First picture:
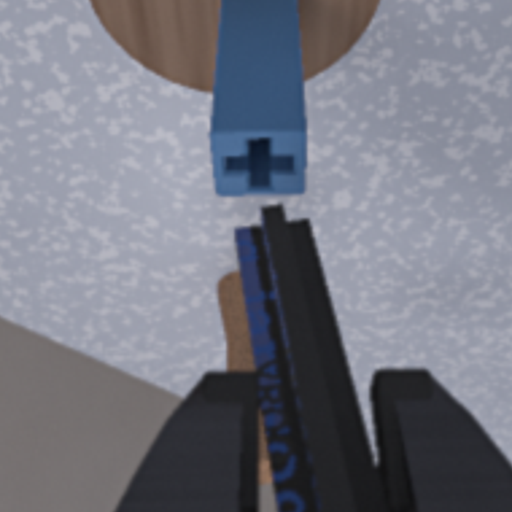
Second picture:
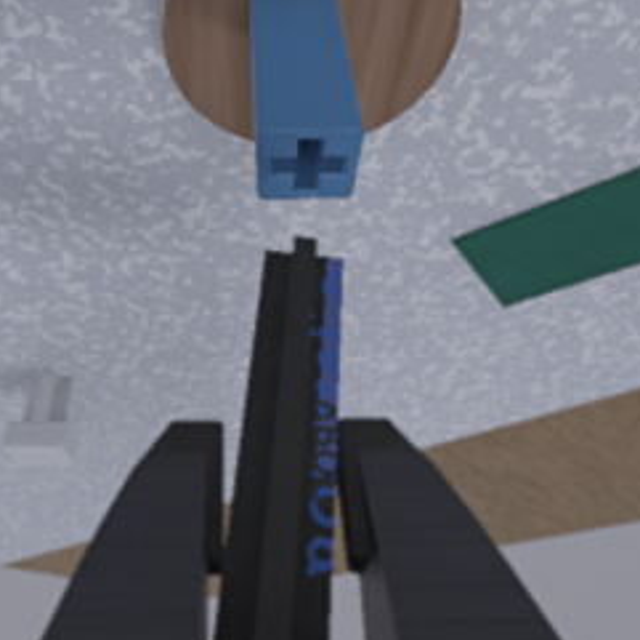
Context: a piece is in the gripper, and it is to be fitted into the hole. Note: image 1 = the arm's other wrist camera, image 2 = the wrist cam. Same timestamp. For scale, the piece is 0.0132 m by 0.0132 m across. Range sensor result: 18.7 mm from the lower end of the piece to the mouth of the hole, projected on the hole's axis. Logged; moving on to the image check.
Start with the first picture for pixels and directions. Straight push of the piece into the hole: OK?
Not yet. Tilt the piece's tail end 8.8° left, pivoting on its tip. Move the piece 2.3 mm left and 3.1 mm to the far side. Then guide it straight in.
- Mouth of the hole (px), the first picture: [259, 165]
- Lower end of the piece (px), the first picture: [272, 229]
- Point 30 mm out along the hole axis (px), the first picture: [259, 296]
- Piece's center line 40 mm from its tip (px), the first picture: [323, 470]
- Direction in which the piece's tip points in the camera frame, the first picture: [-0.16, -0.67, 0.73]
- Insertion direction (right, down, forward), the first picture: [-0.01, -0.68, 0.73]
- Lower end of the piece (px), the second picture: [303, 260]
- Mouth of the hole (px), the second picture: [308, 167]
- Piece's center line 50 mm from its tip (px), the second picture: [273, 606]
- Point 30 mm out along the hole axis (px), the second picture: [325, 308]
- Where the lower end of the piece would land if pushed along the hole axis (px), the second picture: [294, 179]
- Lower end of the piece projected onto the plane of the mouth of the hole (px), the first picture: [270, 154]
